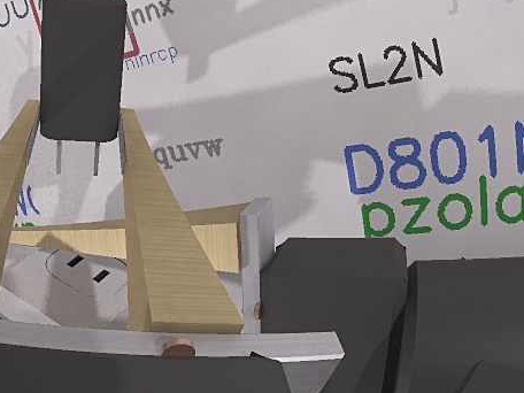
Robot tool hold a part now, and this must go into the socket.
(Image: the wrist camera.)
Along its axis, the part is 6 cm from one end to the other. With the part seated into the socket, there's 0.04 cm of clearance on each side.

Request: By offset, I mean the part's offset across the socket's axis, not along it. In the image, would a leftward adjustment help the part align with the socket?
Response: No
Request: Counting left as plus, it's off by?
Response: 7.8 mm
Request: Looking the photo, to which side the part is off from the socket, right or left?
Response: Left
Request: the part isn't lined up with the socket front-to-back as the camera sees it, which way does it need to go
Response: forward, toward the camera
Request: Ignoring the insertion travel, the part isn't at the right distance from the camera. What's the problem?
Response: It's too far from the camera.
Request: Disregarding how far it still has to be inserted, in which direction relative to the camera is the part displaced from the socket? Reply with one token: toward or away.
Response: away
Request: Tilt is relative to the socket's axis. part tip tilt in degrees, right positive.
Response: 3
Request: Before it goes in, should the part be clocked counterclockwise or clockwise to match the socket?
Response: clockwise
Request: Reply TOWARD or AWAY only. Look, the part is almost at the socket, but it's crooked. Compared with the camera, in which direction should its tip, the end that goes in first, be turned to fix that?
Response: AWAY
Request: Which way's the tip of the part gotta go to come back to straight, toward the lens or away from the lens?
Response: Away
